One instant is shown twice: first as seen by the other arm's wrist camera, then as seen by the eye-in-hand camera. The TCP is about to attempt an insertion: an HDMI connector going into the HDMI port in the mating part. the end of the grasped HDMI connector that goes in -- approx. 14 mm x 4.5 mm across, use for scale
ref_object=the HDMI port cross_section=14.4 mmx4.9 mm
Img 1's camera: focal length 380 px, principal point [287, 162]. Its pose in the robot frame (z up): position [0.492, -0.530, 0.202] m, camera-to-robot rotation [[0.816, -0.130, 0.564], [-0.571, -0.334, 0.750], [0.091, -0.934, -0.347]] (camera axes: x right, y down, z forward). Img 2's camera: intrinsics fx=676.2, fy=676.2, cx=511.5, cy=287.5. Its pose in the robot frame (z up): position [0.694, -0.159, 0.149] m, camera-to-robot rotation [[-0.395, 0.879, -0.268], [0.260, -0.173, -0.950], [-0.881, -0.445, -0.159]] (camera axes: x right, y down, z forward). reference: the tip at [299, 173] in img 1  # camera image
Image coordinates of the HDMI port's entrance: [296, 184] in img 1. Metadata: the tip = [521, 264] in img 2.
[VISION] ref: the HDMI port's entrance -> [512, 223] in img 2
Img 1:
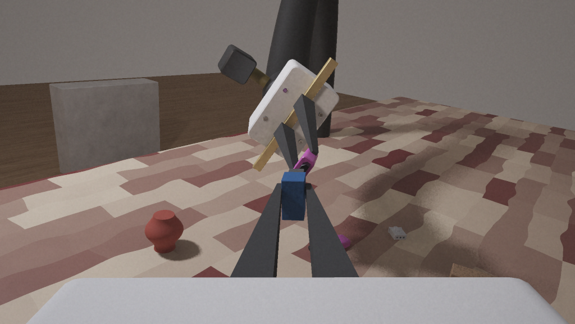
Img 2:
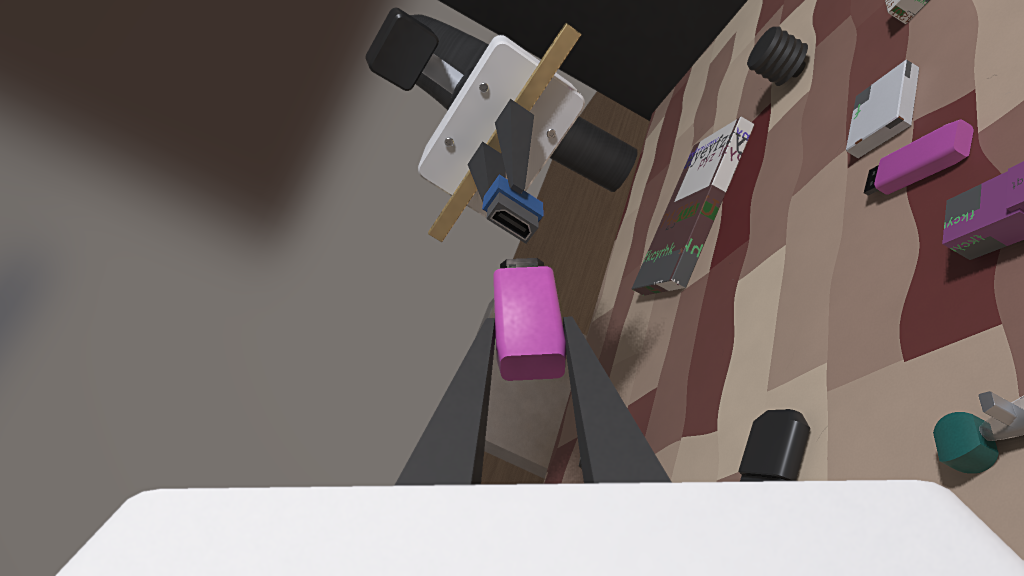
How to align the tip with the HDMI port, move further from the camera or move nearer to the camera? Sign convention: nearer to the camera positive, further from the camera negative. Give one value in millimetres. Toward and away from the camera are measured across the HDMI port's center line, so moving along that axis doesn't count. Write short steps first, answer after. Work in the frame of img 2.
Img 2: tip at [521, 264], HDMI port at [512, 223]
Img 1: tip at [299, 173], HDMI port at [296, 184]
Let g be the gap along the axis, d the offset away from img 2's camera, and s the offset to the right in img 2
s ≈ 3.4 mm
In img 2 it looks 12.8 mm out along the axis: 0.39 g + 0.92 d - 0.02 s = 12.8
In img 1 it looks 6.6 mm out along the axis: 0.35 g - 0.32 d - 0.88 s = 6.6
Solving: g = 29.0 mm, d = 1.7 mm
So: 1.7
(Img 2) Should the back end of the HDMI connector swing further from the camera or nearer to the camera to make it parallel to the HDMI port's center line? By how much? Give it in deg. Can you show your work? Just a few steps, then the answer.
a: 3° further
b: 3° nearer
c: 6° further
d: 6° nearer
If it were straight, the HDMI connector would be seen about 26° from end-on
It's seen about 32° from end-on
Its back end leans 32 - 26 = 6° further from the camera, so its tip points nearer to the camera
So: d
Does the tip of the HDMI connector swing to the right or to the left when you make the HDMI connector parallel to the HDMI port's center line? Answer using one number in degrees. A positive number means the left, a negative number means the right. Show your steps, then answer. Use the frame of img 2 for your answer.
Tip at [521, 264]
50 mm back along its center line: [532, 365]
If it were straight, that would be at [521, 351]
The difference has a component of 11.9 px to the right
At about 3.91 px/mm, that's 11.9 / 3.91 = 3.0 mm
Its back end leans asin(3.0 / 50) = 3° that way, so its tip points to the left
So: -3
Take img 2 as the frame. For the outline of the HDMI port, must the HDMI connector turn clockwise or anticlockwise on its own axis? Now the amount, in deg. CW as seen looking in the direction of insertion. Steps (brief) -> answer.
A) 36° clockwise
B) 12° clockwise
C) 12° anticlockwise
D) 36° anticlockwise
Across its tip, its midline runs from [499, 265] to [543, 263]
Matched to the HDMI port, that would run from [503, 253] to [539, 274]
So it's rolled about 36° anticlockwise
So: A
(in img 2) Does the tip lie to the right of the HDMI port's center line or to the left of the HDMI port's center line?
Right
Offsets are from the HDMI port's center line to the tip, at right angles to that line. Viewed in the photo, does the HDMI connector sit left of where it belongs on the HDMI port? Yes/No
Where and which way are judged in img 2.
No
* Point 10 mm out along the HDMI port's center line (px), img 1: [298, 178]
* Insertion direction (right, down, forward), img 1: [-0.11, 0.28, -0.95]
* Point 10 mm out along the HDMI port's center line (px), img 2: [512, 234]
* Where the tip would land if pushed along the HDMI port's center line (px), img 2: [522, 227]
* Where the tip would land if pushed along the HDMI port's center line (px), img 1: [295, 190]
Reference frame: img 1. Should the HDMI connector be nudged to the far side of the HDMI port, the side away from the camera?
No
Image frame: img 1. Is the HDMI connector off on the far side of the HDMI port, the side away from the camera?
Yes
